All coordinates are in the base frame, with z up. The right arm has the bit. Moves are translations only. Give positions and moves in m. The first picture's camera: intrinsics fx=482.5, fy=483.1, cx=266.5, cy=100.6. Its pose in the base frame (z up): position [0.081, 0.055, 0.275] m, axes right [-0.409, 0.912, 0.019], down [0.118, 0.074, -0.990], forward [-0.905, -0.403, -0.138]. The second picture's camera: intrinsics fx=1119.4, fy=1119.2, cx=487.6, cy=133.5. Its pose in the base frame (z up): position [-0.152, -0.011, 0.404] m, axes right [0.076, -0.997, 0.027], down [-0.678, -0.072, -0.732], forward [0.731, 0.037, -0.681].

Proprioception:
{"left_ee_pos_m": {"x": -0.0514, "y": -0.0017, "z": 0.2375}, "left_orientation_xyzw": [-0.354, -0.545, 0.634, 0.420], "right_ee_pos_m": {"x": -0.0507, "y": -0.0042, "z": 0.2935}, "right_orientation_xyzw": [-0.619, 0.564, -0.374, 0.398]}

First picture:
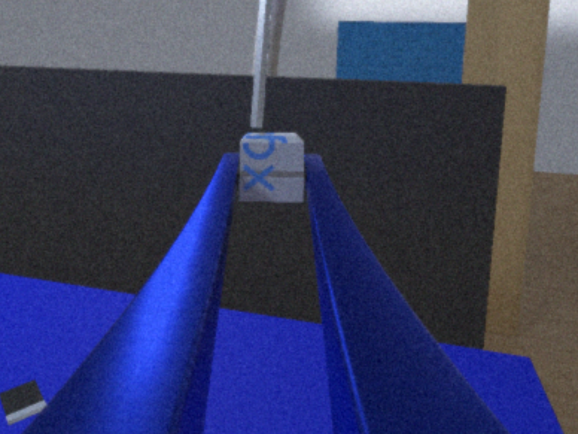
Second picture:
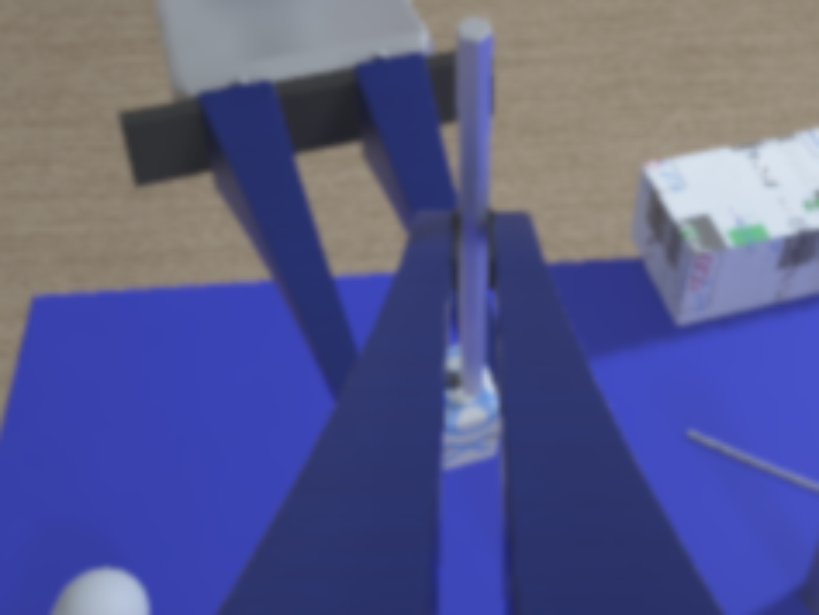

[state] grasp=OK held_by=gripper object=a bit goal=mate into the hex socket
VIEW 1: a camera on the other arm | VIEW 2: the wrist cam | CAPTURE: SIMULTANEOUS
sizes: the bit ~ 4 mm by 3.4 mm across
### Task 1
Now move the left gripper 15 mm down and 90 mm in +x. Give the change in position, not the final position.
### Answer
{"x": 0.0900, "y": 0.0000, "z": -0.0150}
